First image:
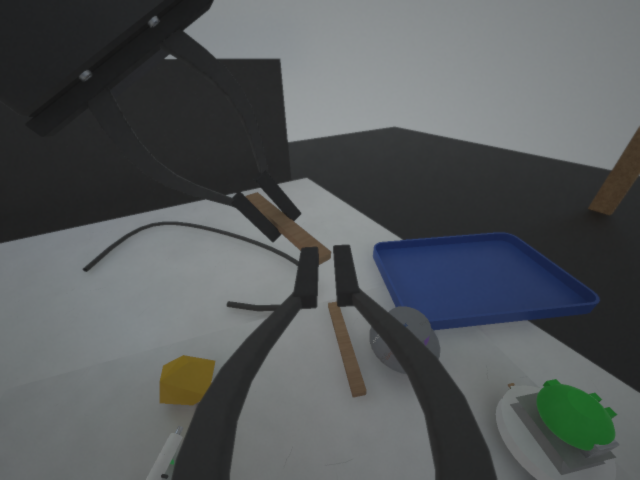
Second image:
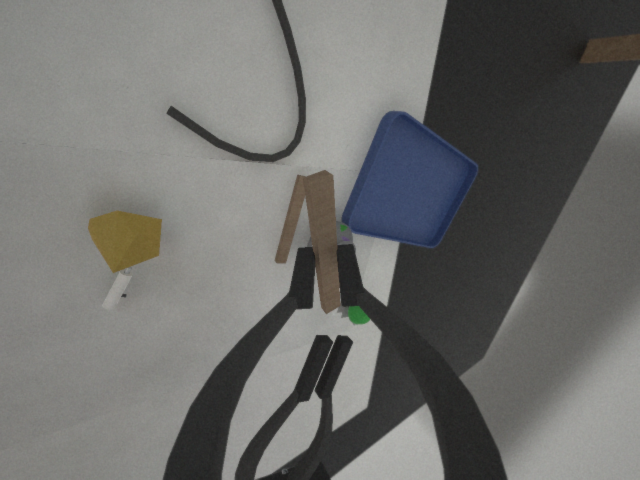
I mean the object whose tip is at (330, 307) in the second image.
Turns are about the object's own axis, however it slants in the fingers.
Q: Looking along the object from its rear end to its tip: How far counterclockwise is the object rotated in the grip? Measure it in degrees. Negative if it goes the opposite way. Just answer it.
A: 31
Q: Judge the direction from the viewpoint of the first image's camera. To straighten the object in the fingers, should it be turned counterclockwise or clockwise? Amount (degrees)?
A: counterclockwise, 31°
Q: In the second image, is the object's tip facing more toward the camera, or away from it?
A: away
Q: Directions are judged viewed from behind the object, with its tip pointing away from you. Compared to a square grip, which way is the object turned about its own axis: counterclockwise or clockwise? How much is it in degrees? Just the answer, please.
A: counterclockwise, 31°
